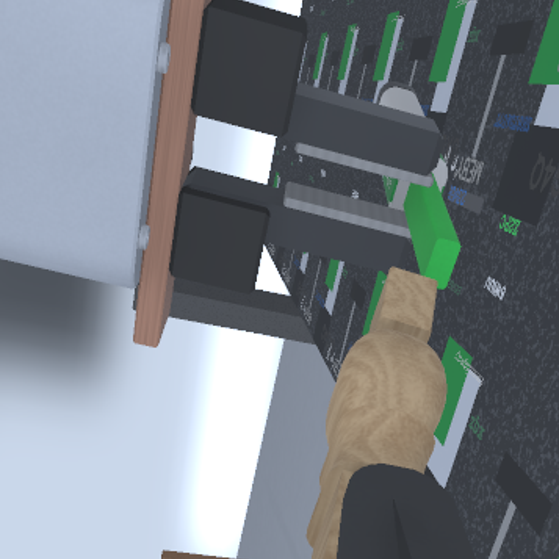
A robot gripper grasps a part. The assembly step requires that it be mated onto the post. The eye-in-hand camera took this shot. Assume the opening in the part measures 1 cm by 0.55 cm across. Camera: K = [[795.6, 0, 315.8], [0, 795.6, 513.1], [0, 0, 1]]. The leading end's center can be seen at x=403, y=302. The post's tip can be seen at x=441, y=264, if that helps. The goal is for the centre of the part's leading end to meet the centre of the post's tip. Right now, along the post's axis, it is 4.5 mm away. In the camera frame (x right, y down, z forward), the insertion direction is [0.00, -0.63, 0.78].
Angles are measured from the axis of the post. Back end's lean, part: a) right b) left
b
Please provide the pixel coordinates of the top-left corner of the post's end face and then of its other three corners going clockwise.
x=437, y=237, x=462, y=243, x=445, y=290, x=421, y=284
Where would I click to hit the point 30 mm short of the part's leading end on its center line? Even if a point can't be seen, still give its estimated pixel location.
x=384, y=410
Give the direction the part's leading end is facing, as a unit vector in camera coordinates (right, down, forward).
[0.17, -0.75, 0.64]
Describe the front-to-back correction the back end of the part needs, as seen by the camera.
Leaning toward the camera
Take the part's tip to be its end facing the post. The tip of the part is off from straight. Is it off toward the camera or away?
toward
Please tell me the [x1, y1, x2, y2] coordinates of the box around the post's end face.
[421, 237, 462, 290]
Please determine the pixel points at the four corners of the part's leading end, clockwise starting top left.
x=390, y=265, x=438, y=279, x=415, y=337, x=370, y=324
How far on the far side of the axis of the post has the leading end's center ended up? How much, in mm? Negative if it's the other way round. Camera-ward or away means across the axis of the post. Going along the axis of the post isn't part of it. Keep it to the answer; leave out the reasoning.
3
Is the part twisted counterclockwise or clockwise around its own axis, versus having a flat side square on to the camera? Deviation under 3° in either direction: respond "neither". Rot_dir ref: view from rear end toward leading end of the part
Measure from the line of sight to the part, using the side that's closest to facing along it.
clockwise
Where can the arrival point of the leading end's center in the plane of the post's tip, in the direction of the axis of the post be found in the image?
x=401, y=292
